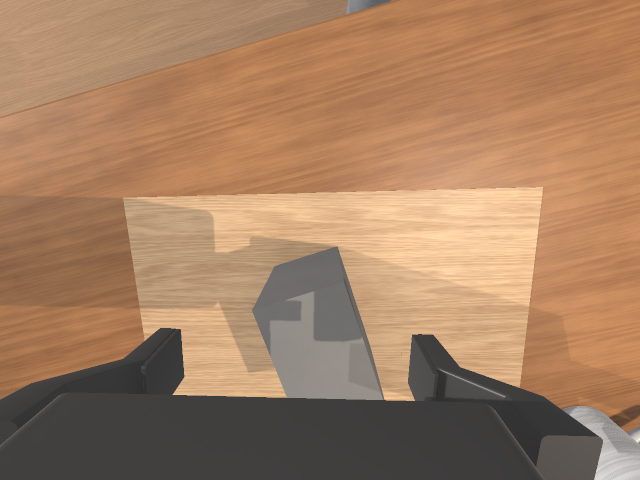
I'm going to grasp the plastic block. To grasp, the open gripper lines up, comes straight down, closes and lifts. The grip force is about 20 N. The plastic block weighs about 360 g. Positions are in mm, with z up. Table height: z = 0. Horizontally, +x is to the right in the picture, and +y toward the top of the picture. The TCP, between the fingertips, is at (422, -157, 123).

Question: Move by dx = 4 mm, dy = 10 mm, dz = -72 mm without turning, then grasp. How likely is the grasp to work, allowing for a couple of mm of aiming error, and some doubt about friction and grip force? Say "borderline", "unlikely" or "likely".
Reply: likely

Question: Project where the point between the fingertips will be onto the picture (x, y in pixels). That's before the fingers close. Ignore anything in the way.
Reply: (311, 279)

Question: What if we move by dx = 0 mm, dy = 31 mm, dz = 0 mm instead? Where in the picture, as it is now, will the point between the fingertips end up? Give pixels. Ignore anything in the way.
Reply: (294, 287)

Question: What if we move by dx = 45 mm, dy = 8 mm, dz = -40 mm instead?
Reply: (384, 301)

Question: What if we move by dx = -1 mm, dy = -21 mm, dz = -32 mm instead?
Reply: (300, 356)
